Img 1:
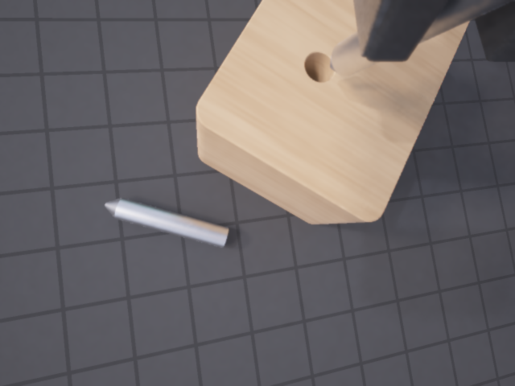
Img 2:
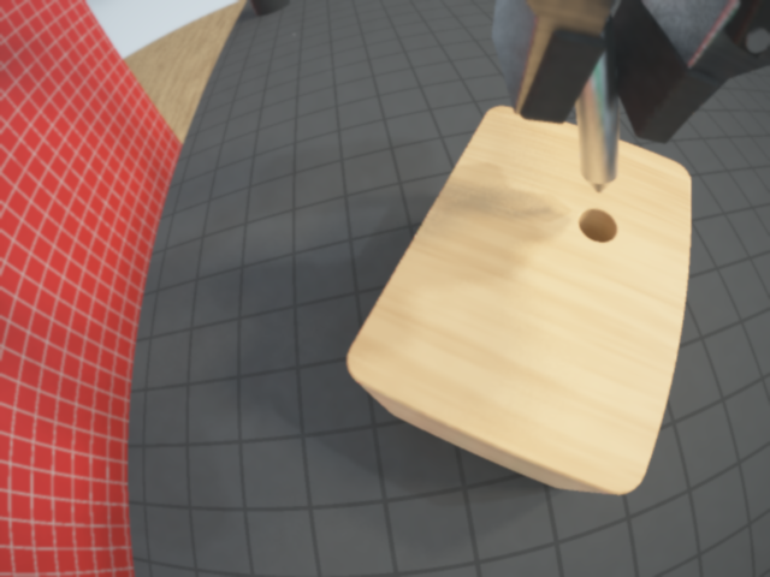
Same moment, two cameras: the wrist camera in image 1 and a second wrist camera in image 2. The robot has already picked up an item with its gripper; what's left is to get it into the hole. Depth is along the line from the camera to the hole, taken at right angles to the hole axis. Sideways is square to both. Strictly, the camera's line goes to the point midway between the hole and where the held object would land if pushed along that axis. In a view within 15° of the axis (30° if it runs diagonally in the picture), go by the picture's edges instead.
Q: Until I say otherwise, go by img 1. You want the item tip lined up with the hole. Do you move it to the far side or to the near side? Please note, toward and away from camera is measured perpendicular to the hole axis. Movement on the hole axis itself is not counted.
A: Far side
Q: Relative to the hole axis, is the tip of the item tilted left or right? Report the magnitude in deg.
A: Left, 15°
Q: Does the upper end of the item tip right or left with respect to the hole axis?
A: Right
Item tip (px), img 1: (332, 66)
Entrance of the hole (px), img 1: (320, 66)
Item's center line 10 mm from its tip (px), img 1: (355, 53)
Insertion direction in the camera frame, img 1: [-0.18, 0.10, 0.98]
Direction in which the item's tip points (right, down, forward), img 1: [-0.36, -0.11, 0.93]
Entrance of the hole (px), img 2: (597, 224)
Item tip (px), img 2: (599, 190)
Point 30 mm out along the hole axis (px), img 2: (633, 136)
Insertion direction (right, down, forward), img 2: [0.18, 0.46, 0.87]
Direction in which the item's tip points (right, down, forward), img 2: [0.36, 0.60, 0.72]
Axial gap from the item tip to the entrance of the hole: 8.2 mm
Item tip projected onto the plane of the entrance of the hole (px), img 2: (591, 210)
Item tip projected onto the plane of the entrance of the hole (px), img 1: (321, 80)
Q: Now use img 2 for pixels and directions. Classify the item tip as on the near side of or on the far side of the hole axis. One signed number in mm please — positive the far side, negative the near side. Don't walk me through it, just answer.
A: +3.5
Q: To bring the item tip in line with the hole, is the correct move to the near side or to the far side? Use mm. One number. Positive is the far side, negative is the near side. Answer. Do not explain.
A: -3.5
